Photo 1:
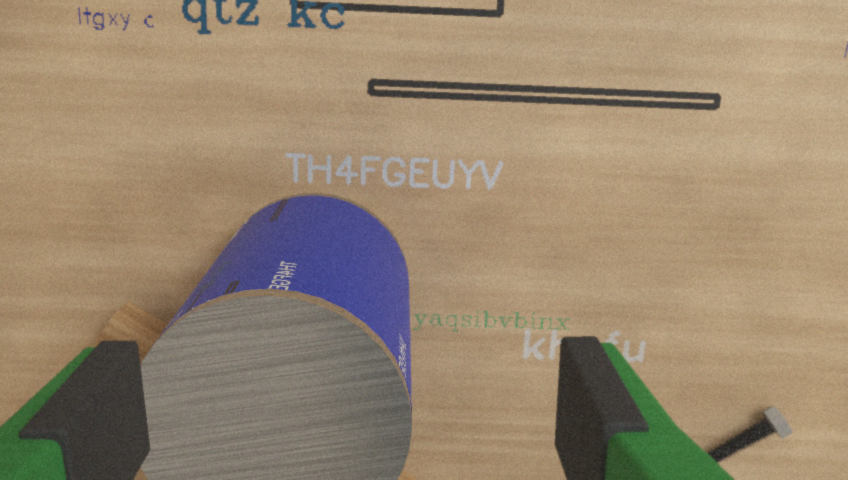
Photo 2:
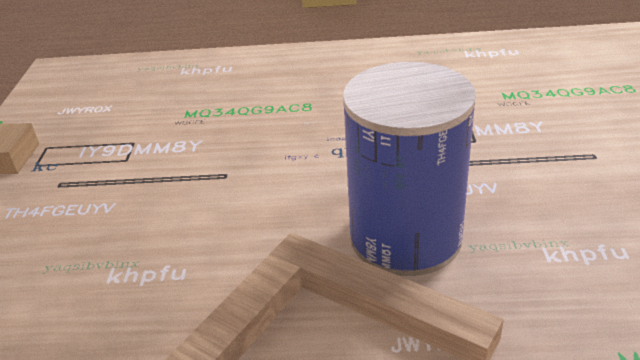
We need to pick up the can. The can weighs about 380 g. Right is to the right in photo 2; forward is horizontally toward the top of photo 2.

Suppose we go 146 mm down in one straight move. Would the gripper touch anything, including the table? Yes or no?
Yes
